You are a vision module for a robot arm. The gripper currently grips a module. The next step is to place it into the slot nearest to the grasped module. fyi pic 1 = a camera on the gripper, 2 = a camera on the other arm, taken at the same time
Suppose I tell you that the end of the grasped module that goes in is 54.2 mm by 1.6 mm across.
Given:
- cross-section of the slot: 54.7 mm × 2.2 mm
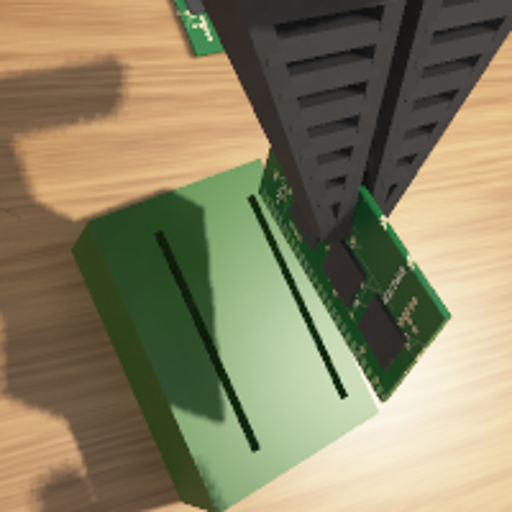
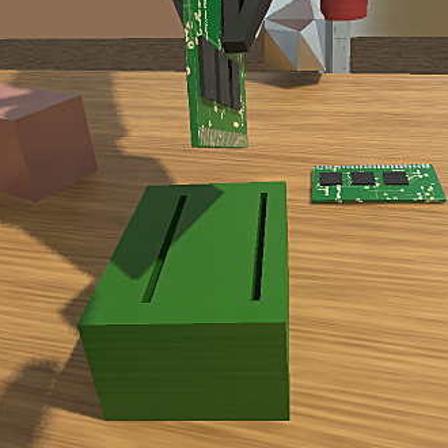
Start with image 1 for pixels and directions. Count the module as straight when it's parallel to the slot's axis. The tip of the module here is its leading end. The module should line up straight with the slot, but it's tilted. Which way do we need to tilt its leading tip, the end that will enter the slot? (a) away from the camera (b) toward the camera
b
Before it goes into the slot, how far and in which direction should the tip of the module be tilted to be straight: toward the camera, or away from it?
2° toward the camera
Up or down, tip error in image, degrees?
Down 22°
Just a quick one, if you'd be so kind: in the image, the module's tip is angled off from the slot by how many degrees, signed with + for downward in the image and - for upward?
+22°
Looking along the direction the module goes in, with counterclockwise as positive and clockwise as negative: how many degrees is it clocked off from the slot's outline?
-5°
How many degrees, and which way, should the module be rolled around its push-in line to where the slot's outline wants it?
5° counterclockwise.
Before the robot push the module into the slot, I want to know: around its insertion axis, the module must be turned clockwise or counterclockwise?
Counterclockwise
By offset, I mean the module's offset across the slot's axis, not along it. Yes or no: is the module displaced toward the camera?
Yes
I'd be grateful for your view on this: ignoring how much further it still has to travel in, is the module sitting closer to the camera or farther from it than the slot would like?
closer
